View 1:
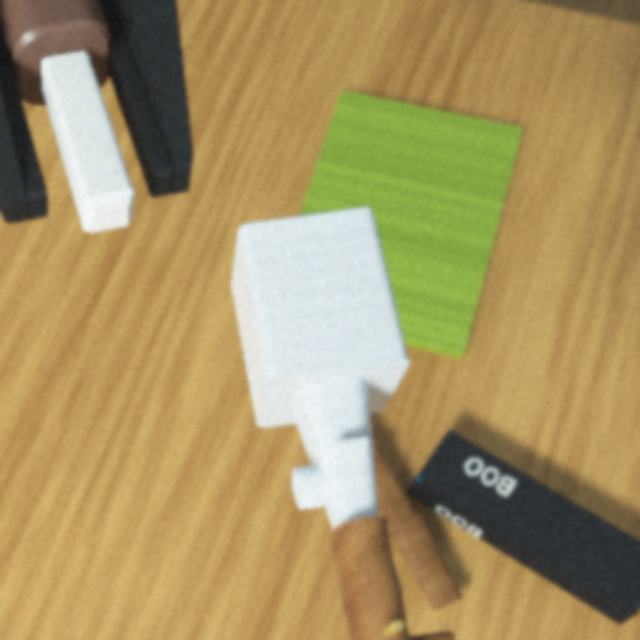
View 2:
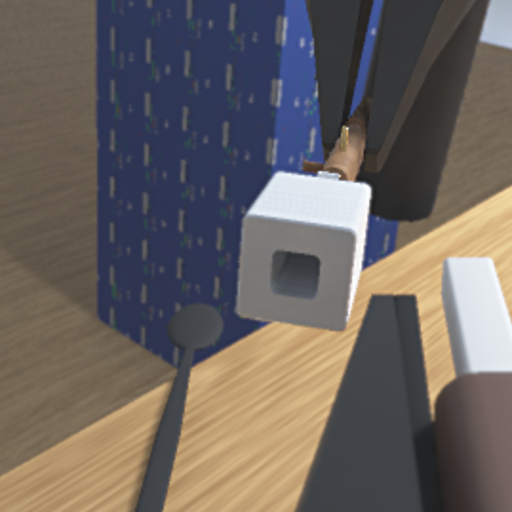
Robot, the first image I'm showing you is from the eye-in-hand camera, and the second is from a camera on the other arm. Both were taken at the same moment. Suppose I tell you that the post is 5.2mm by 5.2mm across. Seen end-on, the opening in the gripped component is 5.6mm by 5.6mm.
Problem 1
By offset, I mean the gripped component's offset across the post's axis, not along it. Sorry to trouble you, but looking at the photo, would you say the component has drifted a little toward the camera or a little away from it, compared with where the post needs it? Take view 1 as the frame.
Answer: away
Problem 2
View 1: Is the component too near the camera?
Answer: No
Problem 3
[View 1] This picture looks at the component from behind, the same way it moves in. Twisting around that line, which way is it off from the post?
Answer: Counterclockwise.
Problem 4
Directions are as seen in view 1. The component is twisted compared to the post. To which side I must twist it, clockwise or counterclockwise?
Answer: Clockwise
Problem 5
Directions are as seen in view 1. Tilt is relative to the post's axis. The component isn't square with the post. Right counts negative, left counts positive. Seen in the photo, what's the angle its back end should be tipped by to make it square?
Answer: -9°
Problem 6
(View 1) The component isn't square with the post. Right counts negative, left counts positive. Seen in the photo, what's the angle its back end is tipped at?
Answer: 9°
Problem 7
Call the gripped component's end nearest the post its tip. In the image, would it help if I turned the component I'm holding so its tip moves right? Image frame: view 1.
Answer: No
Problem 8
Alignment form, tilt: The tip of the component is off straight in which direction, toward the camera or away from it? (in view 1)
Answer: The tip is off straight by 6° toward the camera.
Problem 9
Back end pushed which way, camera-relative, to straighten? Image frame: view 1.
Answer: Toward the camera.
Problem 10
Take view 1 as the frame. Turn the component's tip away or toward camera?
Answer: away
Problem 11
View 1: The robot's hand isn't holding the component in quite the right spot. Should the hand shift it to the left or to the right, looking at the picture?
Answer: It should shift it to the left.
